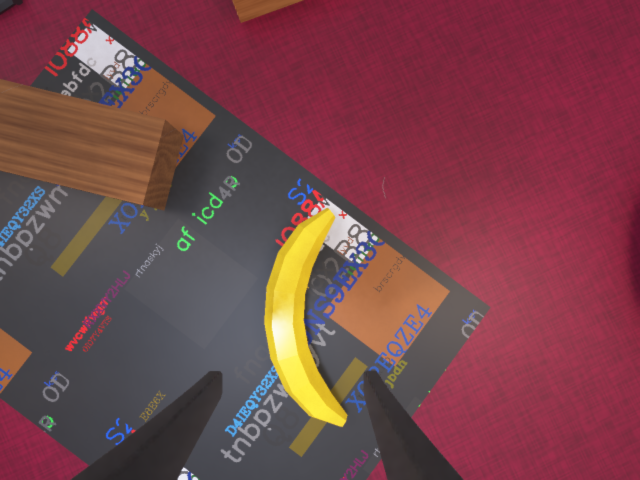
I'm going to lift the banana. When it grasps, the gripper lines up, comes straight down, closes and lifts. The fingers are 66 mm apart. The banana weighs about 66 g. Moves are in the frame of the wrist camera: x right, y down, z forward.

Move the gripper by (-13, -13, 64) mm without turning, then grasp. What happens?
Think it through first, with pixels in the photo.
Open fingertips: (232, 321) and (331, 321)
Their height above the table: 32 mm
Way in: clear.
Between the pads: nothing. They close 7 mm short of it.
Answer: The fingers miss it, and close on air.
